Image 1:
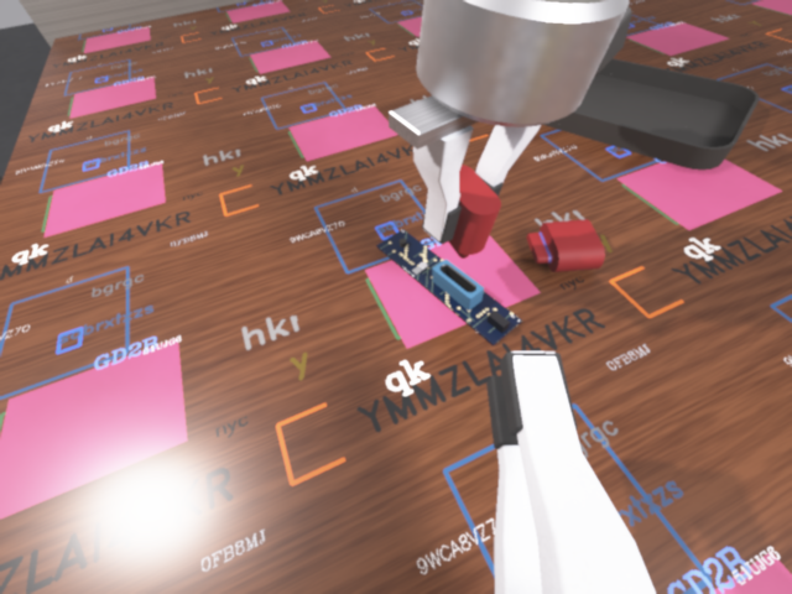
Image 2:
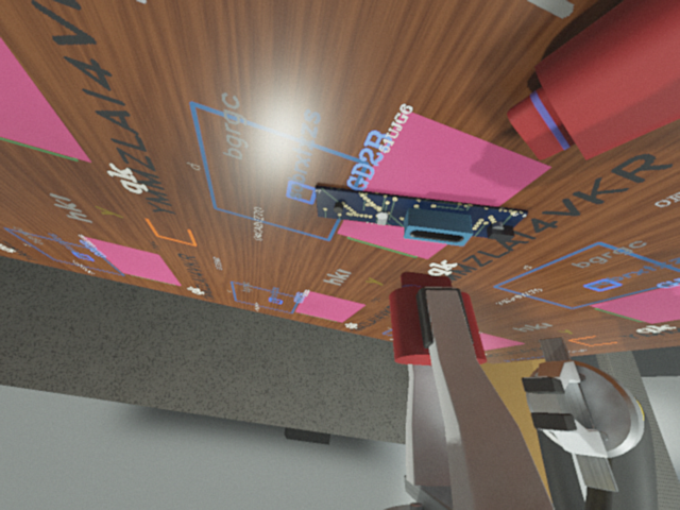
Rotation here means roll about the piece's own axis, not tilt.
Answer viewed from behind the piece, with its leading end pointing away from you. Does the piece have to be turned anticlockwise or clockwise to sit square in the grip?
Anticlockwise
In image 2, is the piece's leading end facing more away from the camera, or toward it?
Away
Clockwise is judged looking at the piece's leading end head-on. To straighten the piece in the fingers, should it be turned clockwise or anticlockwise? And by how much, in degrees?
Clockwise, 13°
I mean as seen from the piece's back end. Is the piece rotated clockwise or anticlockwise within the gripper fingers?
Clockwise
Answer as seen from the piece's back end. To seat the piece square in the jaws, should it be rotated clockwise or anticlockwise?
Anticlockwise
